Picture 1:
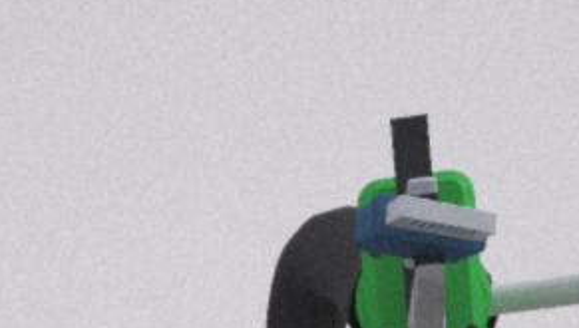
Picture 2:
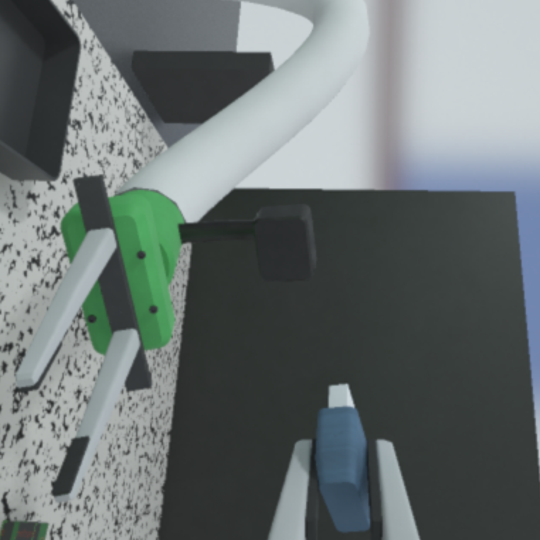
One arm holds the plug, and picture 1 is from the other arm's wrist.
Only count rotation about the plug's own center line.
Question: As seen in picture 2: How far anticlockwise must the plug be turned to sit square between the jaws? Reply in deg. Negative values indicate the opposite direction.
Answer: -11
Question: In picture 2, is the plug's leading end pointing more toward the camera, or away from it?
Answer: Away
